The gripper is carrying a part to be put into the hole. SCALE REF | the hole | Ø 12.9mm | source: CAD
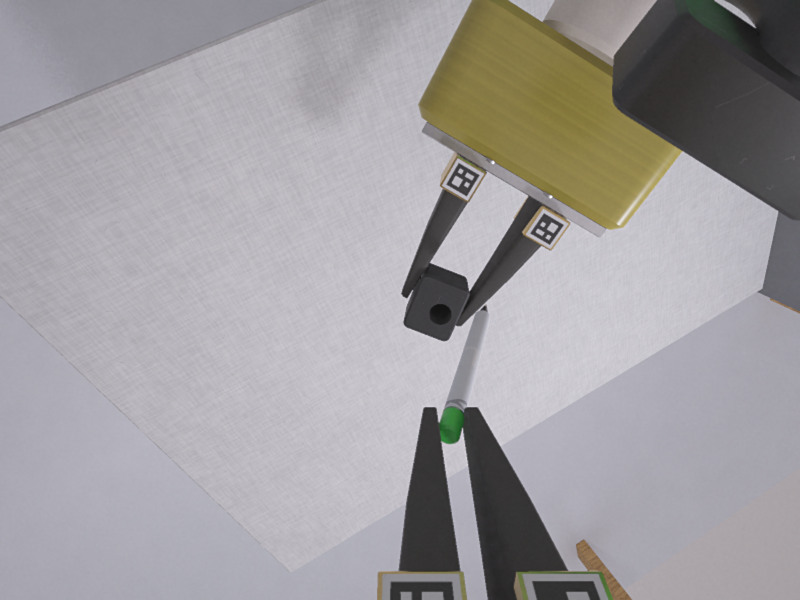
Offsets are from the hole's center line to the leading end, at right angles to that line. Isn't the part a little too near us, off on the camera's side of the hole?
Yes
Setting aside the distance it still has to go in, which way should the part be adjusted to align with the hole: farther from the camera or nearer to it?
Farther
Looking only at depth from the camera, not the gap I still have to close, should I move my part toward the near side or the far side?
Toward the far side.
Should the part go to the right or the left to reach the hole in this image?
The left
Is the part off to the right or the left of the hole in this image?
The right
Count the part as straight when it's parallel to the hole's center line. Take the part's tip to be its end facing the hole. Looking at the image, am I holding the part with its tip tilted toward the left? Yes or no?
No
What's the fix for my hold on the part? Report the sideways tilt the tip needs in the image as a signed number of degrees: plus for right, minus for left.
-11°
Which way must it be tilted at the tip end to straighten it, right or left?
left
